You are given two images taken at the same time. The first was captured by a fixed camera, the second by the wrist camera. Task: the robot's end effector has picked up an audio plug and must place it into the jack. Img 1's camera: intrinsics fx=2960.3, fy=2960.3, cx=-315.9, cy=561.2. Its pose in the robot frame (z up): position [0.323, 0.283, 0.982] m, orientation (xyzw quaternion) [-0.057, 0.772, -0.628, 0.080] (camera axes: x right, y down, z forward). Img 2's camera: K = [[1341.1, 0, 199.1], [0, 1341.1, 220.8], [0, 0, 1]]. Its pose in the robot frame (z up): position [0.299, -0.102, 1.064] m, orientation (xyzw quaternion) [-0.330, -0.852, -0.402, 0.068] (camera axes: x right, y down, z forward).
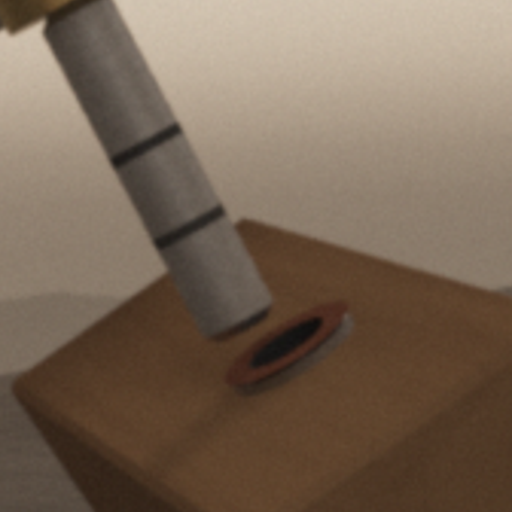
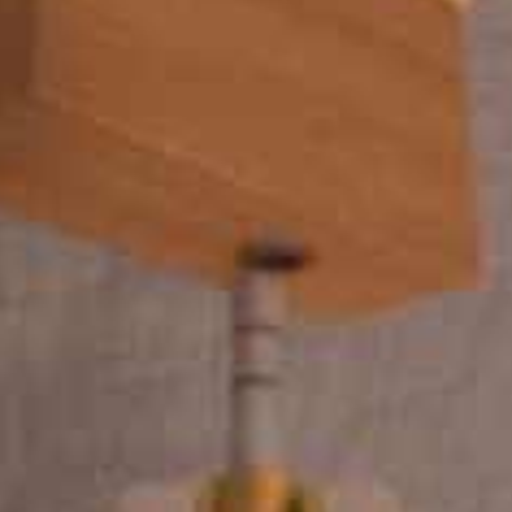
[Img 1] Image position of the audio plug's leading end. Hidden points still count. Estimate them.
x=243, y=329
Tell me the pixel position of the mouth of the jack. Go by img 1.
x=286, y=343
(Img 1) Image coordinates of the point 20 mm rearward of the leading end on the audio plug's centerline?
x=128, y=112
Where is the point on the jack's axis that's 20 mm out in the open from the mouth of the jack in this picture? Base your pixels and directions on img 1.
x=152, y=140
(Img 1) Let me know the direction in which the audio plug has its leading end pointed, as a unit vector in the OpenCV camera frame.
[0.48, 0.88, 0.06]
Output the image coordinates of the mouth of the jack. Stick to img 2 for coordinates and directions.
x=276, y=262
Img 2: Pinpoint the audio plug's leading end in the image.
x=255, y=277
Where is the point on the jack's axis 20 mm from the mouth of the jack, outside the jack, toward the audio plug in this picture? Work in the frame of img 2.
x=280, y=404
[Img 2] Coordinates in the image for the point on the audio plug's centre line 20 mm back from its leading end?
x=255, y=411
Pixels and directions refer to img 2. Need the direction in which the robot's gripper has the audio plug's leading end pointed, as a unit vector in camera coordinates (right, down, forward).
[0.02, -0.83, 0.55]
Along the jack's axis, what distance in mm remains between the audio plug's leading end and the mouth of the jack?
2.4 mm
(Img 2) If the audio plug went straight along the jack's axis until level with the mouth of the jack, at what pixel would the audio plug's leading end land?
x=255, y=261
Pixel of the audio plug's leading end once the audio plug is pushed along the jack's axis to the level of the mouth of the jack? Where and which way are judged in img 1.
x=258, y=353
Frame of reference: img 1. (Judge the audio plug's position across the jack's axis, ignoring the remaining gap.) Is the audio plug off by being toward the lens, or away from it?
Away from the lens, 2.0 mm.
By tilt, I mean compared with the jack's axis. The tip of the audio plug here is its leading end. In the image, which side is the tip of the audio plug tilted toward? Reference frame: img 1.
Left
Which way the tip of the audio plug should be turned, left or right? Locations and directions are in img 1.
It should be turned to the right.
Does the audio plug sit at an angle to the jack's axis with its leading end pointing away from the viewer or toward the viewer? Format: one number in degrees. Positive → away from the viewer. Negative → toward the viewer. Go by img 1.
-9.8
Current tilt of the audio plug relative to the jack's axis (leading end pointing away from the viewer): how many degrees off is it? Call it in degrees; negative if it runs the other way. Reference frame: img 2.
11.1
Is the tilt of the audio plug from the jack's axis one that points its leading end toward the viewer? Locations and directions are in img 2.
no
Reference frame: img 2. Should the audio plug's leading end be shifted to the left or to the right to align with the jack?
right
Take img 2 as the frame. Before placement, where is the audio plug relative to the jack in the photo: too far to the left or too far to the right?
It's too far to the left.
